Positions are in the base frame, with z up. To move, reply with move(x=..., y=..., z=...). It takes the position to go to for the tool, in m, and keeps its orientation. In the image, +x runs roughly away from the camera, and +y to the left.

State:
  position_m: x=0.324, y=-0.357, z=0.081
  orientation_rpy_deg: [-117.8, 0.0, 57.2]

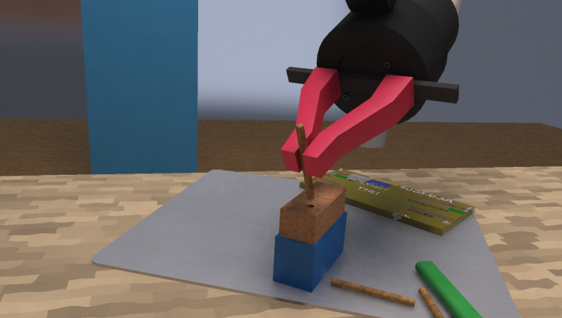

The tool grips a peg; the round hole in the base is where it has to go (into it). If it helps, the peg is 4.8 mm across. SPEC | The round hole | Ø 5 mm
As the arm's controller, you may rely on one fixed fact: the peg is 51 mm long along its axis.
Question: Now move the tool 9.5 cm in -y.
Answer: move(x=0.324, y=-0.452, z=0.081)
